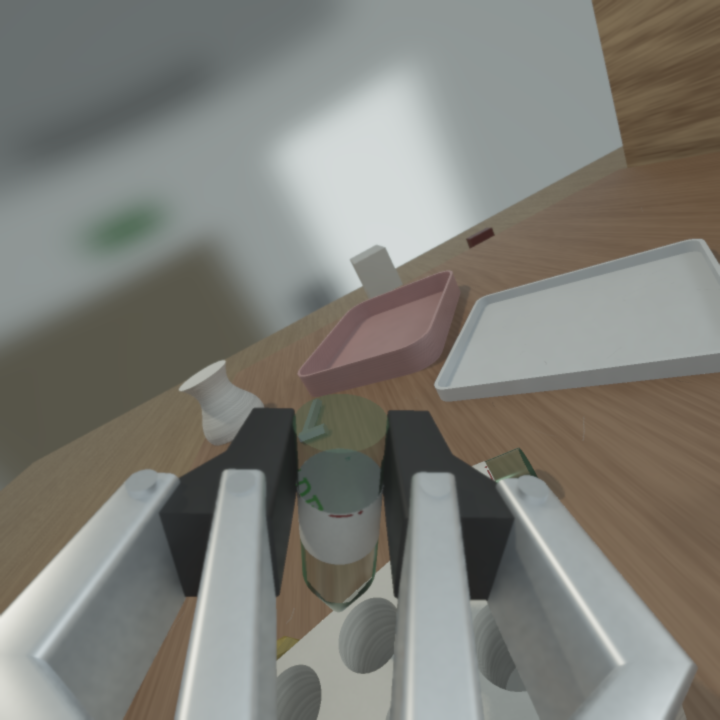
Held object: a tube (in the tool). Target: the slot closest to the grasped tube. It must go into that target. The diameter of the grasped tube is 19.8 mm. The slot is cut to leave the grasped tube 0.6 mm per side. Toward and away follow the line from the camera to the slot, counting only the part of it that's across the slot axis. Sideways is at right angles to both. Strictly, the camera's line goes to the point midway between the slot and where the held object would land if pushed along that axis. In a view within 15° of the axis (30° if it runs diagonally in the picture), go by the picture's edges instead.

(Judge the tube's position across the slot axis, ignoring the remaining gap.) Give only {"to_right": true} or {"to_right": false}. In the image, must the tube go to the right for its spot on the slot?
{"to_right": true}

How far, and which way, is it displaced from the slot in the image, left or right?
1.8 mm left

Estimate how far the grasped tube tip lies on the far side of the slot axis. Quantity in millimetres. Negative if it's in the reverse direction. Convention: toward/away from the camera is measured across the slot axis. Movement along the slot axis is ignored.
+2.1

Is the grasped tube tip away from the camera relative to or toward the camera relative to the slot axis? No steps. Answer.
Away

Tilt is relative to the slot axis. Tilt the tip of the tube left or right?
Right

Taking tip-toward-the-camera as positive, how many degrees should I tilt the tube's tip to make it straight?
22 degrees

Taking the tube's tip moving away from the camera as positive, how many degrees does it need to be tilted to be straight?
-22°

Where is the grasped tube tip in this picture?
(338,603)

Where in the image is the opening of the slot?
(369,632)

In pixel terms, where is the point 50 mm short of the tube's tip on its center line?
(340,476)

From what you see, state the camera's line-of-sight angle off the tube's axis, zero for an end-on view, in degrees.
29°

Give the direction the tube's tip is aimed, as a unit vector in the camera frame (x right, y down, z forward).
[-0.02, 0.88, 0.47]

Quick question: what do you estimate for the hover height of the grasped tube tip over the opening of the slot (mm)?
14.6 mm

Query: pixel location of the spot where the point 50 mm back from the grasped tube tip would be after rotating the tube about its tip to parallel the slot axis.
(243,479)

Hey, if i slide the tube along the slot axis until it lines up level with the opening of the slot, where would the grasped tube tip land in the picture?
(361,632)
